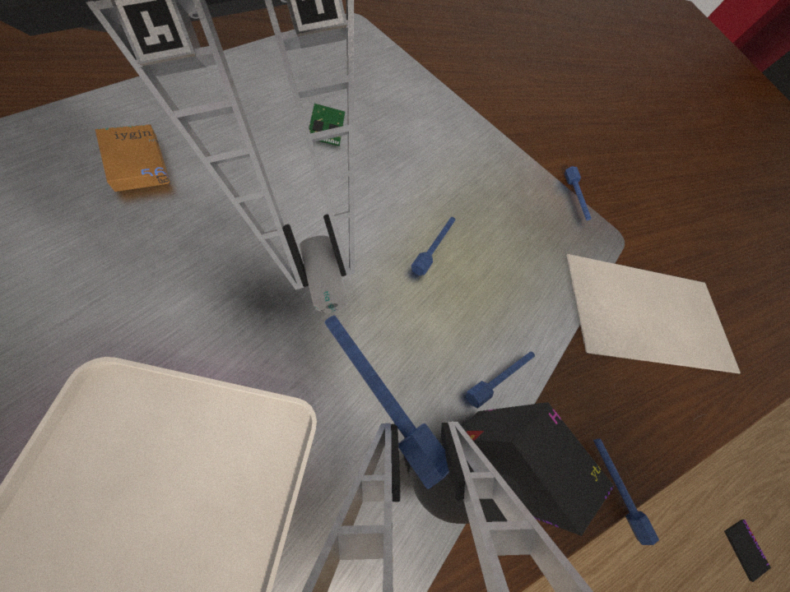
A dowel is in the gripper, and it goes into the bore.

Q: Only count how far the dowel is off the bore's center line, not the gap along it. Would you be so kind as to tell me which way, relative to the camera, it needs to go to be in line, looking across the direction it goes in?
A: Away from the camera
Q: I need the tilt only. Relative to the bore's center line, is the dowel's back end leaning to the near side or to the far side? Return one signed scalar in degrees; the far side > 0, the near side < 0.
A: -4
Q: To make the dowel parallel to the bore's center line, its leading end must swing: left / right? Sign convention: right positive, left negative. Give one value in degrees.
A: 19
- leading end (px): x=330, y=319
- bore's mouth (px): x=331, y=306
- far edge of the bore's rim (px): x=332, y=308
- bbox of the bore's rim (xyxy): [325, 303, 338, 308]
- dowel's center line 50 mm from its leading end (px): x=408, y=429
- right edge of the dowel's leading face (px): x=335, y=316
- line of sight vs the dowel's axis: 69°
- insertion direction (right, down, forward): [-0.30, -0.90, 0.32]
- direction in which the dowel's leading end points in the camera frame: [-0.60, -0.74, 0.30]
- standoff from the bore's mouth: 7.4 mm
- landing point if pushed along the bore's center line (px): x=325, y=302
